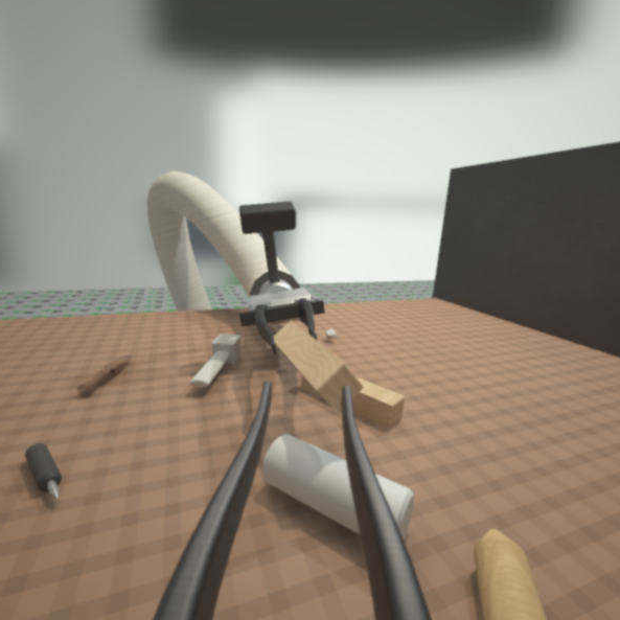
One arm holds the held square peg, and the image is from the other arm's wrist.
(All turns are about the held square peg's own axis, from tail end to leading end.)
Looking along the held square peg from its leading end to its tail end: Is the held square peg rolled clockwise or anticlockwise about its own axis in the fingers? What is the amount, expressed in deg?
32 degrees anticlockwise

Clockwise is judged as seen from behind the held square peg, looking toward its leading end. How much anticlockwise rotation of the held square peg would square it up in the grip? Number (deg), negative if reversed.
32

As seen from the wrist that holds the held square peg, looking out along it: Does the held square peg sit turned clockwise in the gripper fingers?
yes
